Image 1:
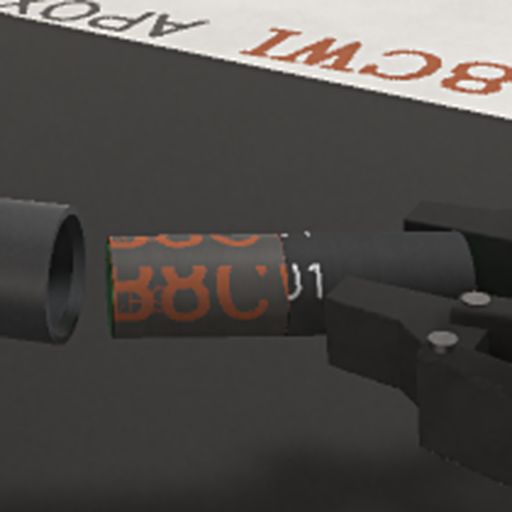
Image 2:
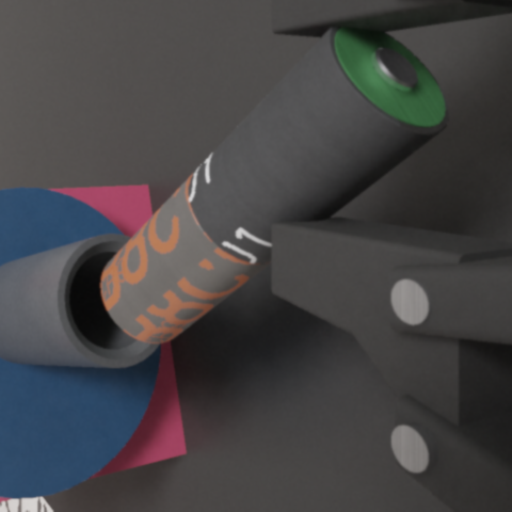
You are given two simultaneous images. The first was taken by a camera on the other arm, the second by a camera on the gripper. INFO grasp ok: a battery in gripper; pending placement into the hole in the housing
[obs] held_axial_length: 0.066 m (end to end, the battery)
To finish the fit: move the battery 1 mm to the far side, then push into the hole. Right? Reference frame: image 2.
Not yet. That move goes the wrong way. Swing the battery's tail end 21 degrees toward the bottom of the picture and 2 degrees to the near side, pivoting on its tip. Shift the battery 1 mm to the near side. Then push it straight in.
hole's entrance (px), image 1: [67, 275]
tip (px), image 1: [108, 287]
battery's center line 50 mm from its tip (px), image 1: [380, 283]
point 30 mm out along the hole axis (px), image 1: [225, 294]
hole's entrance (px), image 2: [116, 299]
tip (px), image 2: [144, 296]
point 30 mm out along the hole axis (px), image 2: [208, 287]
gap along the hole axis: 8 mm
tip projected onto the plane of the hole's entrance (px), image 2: [122, 299]
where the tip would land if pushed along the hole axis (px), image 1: [67, 282]
